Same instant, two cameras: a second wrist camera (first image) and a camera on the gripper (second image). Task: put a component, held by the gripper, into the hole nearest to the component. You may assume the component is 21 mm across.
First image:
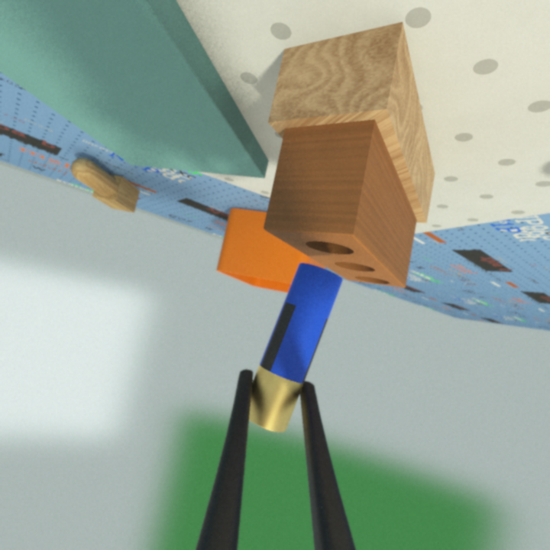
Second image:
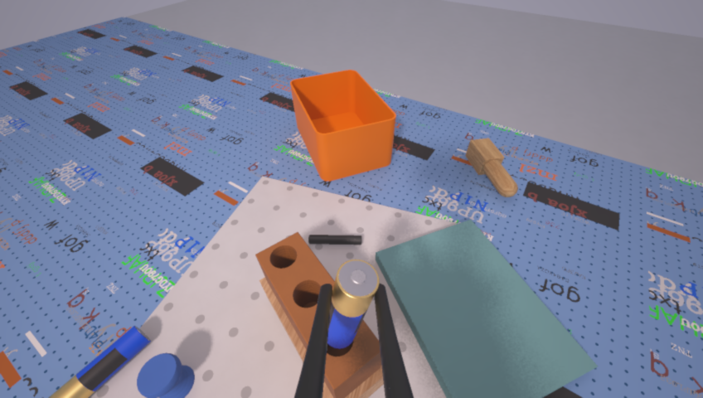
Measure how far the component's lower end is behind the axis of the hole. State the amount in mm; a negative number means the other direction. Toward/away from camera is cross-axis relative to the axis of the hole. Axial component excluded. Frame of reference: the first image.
0.5

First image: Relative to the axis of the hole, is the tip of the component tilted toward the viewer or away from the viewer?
away

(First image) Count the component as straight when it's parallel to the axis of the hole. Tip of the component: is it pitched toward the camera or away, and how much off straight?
Away, 2°

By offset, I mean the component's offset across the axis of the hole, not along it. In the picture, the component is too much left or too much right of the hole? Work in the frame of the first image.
Too much left

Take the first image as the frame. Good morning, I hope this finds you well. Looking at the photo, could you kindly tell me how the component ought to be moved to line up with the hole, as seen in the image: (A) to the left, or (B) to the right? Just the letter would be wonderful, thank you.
B

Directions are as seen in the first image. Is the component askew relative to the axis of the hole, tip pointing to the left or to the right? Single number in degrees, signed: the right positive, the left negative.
10
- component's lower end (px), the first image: (321, 271)
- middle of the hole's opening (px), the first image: (329, 248)
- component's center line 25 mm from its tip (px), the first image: (301, 322)
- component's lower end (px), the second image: (338, 331)
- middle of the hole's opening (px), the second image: (337, 338)
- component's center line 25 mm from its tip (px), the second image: (344, 315)
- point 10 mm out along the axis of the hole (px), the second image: (336, 333)
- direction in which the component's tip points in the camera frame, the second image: [-0.16, 0.68, 0.71]
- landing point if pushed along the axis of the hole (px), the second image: (339, 337)
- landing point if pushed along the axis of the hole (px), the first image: (325, 247)
